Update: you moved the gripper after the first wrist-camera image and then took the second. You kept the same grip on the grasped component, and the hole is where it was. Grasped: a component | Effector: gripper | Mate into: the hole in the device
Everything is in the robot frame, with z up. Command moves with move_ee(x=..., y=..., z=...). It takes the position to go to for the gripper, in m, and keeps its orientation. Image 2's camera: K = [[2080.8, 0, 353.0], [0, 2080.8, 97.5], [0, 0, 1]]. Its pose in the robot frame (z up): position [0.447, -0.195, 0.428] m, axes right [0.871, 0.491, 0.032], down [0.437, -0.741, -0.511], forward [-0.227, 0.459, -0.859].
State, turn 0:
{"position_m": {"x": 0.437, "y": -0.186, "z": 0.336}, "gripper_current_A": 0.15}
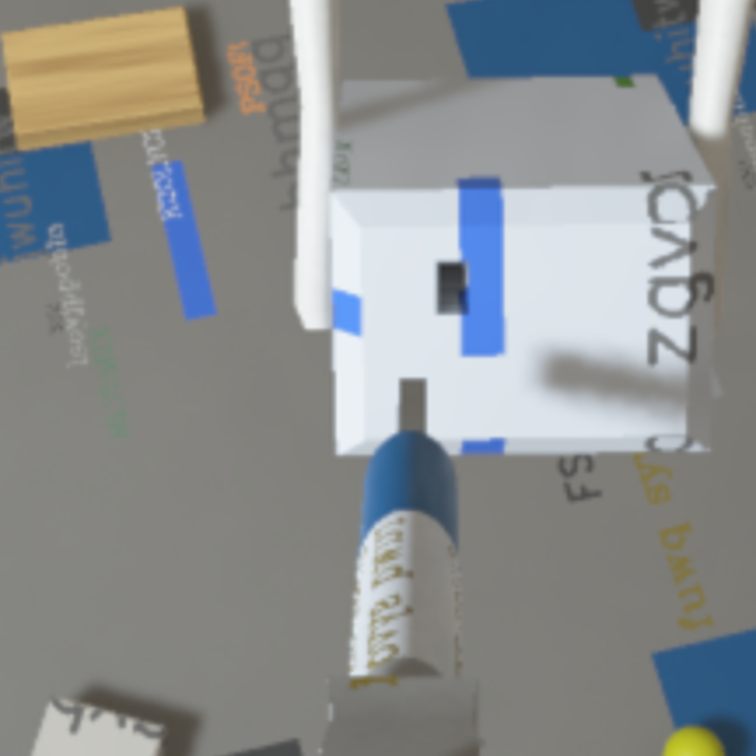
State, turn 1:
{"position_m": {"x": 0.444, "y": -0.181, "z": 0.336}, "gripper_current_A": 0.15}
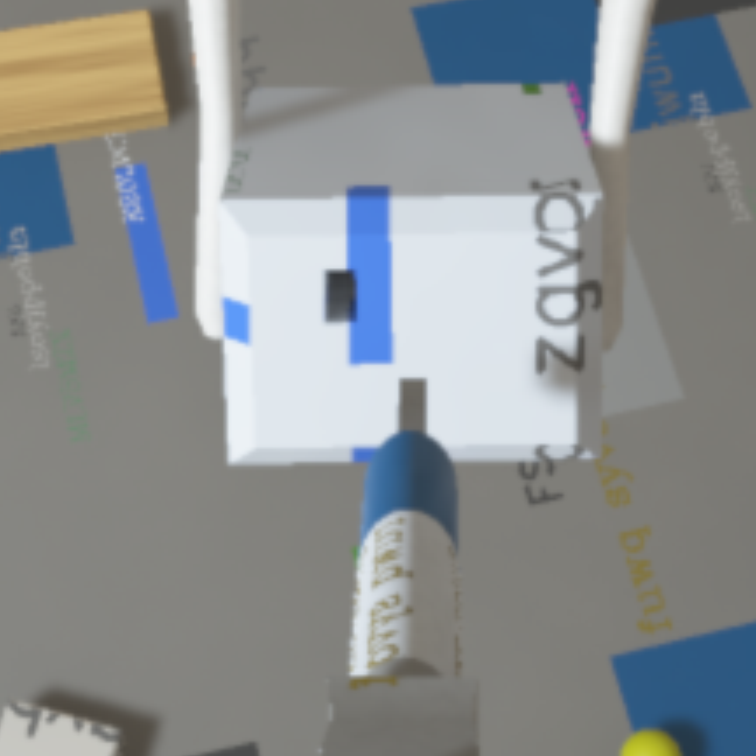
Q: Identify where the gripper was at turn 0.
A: {"x": 0.437, "y": -0.186, "z": 0.336}
